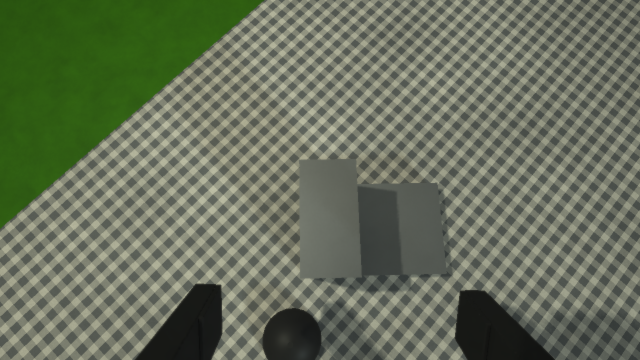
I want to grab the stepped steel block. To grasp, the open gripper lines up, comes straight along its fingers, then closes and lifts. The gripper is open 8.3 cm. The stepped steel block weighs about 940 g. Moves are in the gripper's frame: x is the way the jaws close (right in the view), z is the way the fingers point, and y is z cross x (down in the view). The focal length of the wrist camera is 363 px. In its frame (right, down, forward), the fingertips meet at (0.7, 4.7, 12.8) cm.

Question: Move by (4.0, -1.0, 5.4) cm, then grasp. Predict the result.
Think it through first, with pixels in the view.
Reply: Open fingertips: (331, 233) and (498, 237)
Their height above the table: 4.0 cm
Way in: a finger hits the stepped steel block at (327, 276).
Answer: A finger hits the stepped steel block on the way in.

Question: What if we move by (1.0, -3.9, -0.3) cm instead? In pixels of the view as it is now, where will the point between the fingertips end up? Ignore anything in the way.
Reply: (377, 208)

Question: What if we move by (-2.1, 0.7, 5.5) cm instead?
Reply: (290, 263)

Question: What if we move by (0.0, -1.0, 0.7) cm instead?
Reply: (339, 277)

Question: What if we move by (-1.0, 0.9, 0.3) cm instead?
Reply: (311, 328)

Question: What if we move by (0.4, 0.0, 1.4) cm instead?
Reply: (349, 292)

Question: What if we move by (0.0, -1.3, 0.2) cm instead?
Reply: (341, 275)

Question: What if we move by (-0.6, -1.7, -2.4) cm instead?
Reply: (326, 302)
